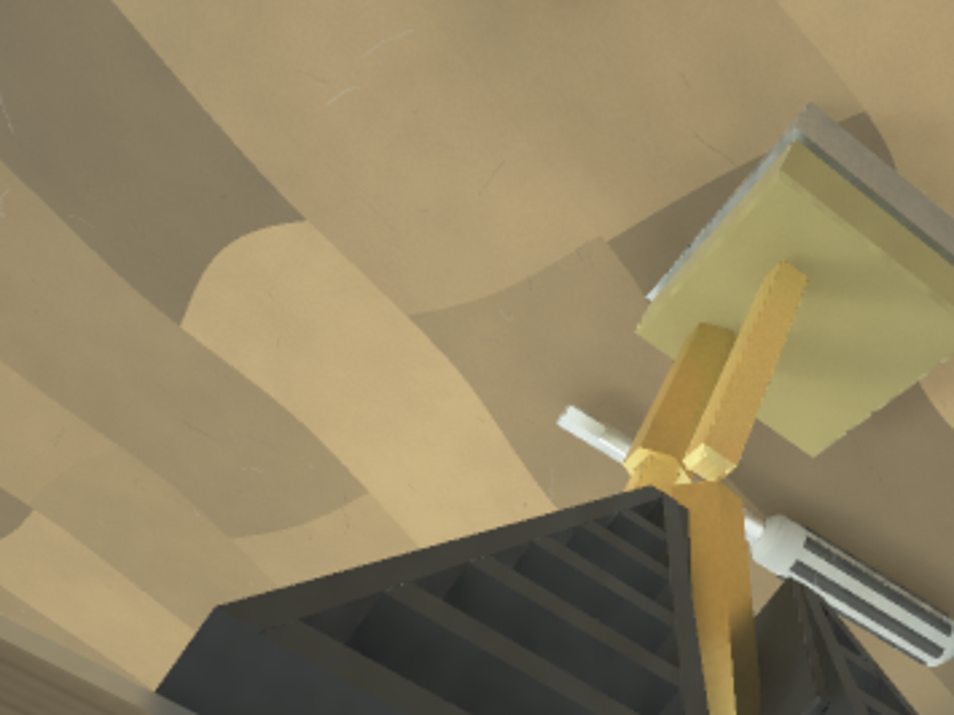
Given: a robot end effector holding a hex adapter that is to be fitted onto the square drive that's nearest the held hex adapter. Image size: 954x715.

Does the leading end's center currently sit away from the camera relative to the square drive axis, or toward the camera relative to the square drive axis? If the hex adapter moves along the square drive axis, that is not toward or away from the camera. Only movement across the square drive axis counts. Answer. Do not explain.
Away
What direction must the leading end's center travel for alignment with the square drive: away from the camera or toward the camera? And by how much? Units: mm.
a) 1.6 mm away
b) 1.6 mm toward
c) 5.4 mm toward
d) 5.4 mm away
b
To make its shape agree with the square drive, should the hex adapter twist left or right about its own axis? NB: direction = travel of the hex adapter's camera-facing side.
Right
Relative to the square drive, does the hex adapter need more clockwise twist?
Yes.
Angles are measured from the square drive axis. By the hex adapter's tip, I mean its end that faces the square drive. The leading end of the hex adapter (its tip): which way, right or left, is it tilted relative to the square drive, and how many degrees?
Left, 22°
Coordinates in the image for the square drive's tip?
(706, 470)
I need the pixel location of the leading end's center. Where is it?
(698, 502)
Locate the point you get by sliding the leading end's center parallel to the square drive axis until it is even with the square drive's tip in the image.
(708, 477)
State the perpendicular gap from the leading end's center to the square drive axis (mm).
1.7 mm
